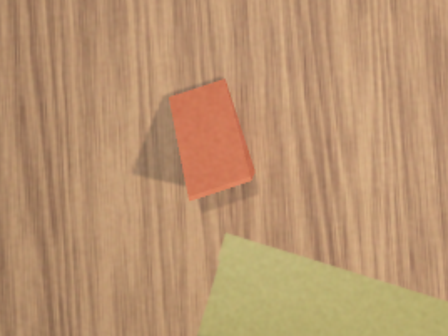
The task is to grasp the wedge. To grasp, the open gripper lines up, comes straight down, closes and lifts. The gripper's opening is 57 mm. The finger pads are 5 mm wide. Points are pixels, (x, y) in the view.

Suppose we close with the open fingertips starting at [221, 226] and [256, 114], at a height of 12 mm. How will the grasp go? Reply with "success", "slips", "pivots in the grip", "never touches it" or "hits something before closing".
slips
